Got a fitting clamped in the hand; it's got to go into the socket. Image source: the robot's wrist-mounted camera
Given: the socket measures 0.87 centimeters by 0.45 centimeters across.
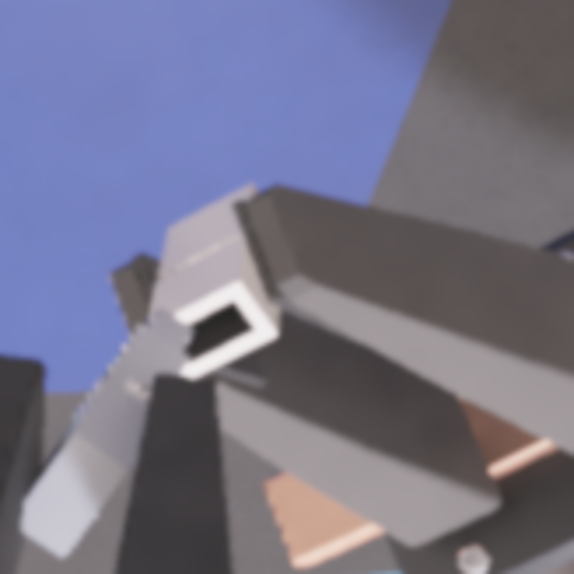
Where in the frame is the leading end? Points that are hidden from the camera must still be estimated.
x=156, y=345
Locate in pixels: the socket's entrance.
x=211, y=332
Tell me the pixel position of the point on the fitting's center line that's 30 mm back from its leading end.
x=72, y=490
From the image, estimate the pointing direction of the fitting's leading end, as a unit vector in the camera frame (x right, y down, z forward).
[0.21, -0.15, 0.97]
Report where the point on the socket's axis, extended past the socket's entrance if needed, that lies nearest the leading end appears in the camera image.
x=203, y=380
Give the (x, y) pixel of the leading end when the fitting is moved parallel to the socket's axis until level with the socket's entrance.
x=166, y=299
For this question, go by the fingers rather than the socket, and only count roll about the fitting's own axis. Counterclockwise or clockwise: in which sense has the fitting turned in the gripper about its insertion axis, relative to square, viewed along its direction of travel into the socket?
Clockwise
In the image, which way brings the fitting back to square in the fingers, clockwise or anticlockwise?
anticlockwise
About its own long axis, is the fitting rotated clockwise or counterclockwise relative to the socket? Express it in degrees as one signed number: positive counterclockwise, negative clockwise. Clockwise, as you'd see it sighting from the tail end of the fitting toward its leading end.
+25.9
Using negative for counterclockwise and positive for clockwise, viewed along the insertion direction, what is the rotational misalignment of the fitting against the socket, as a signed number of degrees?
-25.9°
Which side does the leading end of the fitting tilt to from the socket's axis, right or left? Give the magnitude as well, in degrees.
Right, 8.3°
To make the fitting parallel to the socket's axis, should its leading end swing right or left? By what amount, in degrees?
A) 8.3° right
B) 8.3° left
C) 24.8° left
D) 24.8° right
B
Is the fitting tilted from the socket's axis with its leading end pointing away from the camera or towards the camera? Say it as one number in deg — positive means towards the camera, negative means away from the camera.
-5.2
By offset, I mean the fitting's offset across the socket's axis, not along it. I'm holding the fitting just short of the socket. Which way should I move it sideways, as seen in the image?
Right.
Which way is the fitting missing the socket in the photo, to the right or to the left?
It's missing it to the left.
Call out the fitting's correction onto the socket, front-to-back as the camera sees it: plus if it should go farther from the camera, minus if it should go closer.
+3.0 mm
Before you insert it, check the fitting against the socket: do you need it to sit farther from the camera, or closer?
Farther
